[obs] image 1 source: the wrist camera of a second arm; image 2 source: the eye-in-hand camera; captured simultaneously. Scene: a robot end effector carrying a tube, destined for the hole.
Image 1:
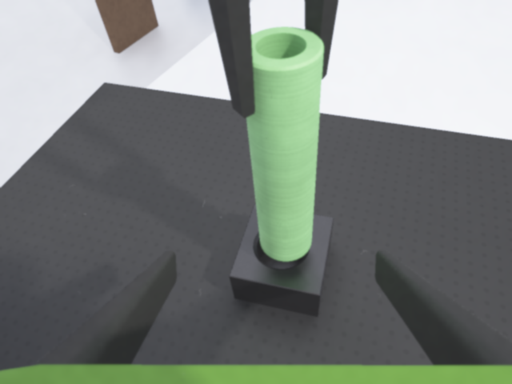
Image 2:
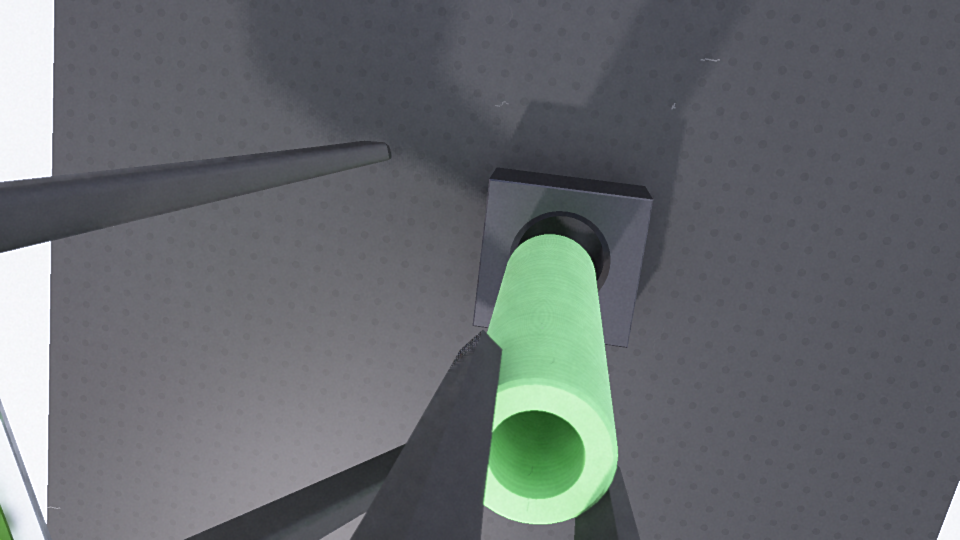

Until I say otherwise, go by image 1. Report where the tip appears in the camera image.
(285, 238)
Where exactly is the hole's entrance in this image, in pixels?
(281, 245)
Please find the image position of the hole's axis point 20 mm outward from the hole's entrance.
(280, 224)
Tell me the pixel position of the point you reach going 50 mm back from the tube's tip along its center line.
(284, 175)
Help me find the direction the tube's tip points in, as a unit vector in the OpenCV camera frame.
[0.07, 0.66, 0.75]
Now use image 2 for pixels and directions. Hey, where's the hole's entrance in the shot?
(559, 260)
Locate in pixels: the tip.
(550, 278)
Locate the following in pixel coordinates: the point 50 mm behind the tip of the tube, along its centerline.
(545, 333)
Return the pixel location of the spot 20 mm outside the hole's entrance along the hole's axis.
(558, 277)
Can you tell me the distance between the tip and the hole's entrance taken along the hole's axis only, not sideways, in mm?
10.5 mm
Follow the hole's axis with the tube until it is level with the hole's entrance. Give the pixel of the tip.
(550, 269)
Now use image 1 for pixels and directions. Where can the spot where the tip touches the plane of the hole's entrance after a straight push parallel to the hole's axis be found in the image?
(285, 249)
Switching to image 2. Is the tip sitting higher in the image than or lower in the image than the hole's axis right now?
lower
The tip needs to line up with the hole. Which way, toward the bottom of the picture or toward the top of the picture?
up
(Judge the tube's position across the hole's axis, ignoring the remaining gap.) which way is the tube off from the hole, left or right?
left
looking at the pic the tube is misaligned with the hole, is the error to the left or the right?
to the left
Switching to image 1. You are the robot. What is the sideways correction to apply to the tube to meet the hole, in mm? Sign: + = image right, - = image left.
-2.6 mm
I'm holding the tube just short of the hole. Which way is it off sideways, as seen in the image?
Right.
